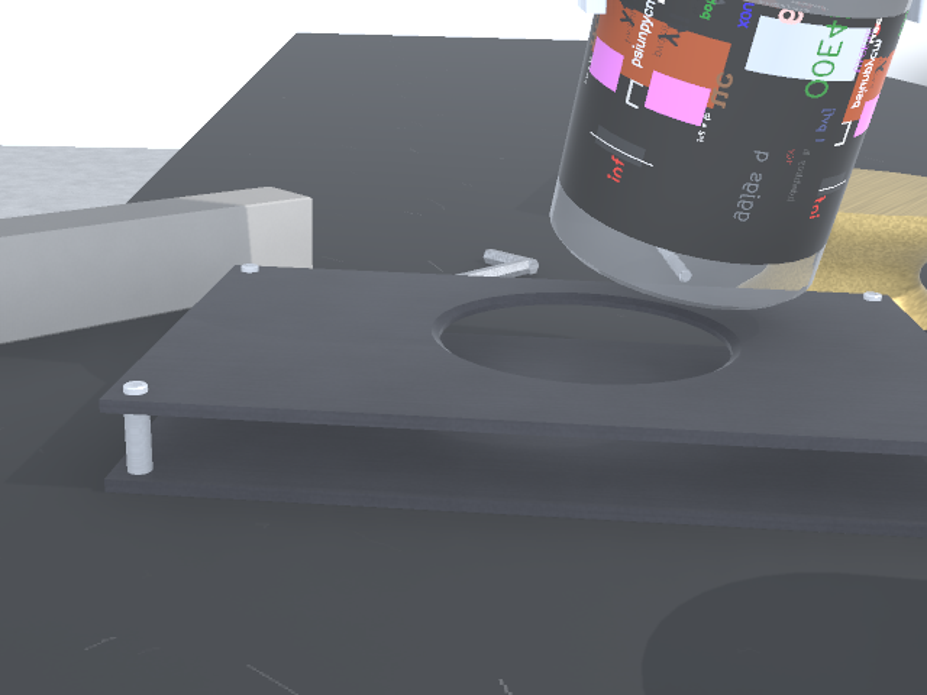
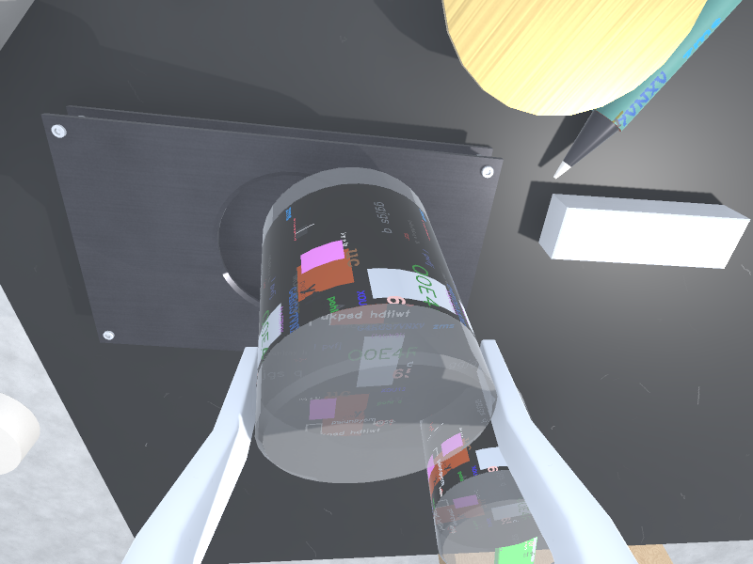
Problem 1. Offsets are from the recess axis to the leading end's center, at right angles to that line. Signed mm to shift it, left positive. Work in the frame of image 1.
21.0 mm
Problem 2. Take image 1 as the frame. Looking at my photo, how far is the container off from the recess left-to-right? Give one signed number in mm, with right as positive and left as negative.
+21.0 mm
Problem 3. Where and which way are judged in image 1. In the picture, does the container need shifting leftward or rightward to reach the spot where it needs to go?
It needs shifting leftward.
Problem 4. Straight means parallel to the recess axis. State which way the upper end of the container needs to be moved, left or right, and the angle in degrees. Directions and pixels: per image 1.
Left, 10 degrees
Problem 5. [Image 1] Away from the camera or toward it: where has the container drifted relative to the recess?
Away from it
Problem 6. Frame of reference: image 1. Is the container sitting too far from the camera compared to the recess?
Yes
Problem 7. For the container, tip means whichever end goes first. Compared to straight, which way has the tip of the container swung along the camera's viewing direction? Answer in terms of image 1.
Away from the camera
